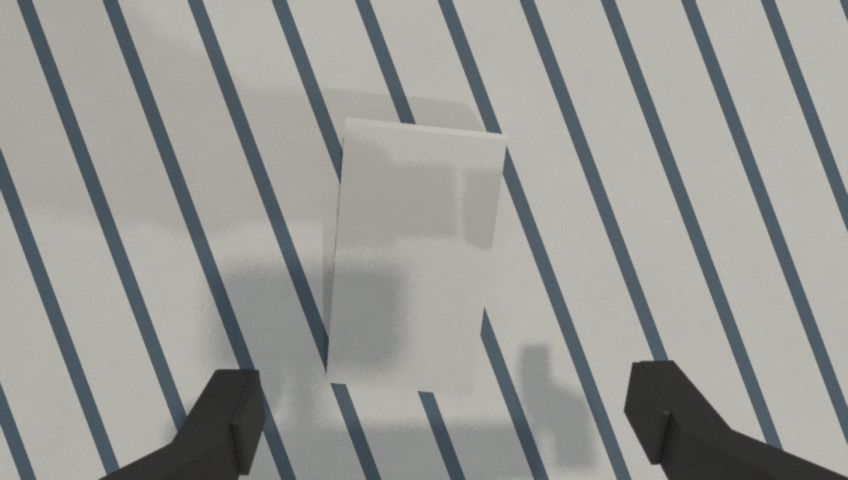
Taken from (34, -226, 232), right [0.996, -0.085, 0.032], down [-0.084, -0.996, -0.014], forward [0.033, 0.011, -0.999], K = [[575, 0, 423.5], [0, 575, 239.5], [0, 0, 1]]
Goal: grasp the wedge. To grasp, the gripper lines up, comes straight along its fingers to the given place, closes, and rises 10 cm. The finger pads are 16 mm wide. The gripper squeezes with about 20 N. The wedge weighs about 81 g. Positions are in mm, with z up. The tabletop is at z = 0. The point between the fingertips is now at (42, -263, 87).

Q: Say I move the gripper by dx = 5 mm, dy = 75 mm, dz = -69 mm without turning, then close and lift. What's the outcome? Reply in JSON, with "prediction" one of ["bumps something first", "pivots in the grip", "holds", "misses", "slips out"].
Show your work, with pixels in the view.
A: Open fingertips: (306, 143) and (552, 141)
Their height above the table: 18 mm
Way in: clear.
The fingers overlap it by 11 mm from their tips.
Width at the pads: 59 mm
Once gripped, the pads press on it head-on.
Weight: about 81 g
Center of mass: (415, 229)
The pads can hold that.
Answer: {"prediction": "holds"}
